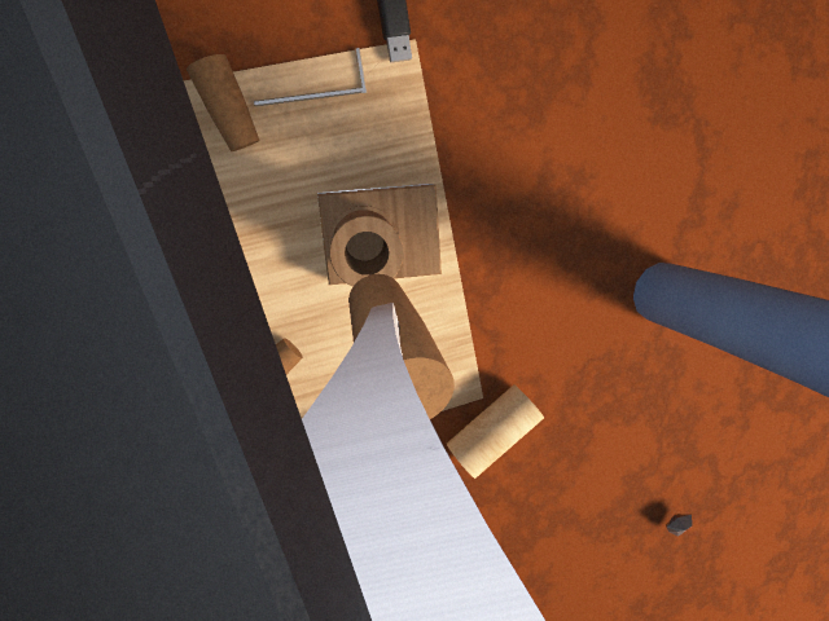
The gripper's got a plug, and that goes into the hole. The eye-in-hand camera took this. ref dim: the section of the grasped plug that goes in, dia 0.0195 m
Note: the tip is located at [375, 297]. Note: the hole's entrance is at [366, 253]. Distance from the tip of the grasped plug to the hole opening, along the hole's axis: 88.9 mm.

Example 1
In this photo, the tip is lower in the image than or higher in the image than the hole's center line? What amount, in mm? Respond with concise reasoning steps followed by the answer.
Tip at [375, 297], hole at [366, 253]
Gap along the axis ≈ 88.9 mm
Pushed straight in, it lands at [366, 253]
Its miss has a component of 0.1 px down in the image
Scale that way ≈ 2.16 px/mm
Offset = 0.1 / 2.16 = 0.0 mm
Final answer: 0.0 mm
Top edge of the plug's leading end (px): [376, 273]
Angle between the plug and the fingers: 20°
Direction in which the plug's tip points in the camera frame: [-0.25, -0.53, 0.81]
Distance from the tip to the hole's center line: 0.3 mm
